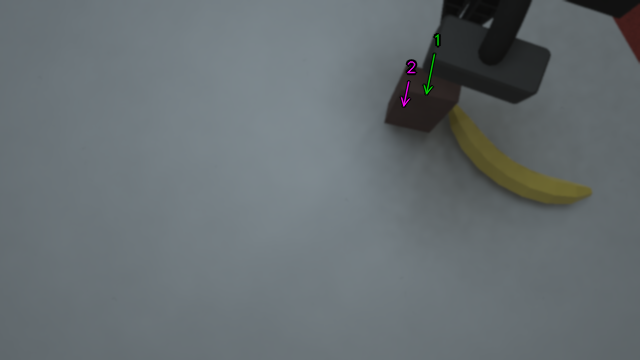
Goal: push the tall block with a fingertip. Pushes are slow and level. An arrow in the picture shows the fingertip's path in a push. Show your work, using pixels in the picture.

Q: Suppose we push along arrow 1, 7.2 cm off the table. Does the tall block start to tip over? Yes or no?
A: Center of mass: [419, 102]
Path: [434, 54] to [426, 93]
The push is 7.2 cm up, and the edge of the base is 1.1 cm past the center of mass.
Tipping takes table friction over about 0.2, and most tables have more.
Answer: Yes
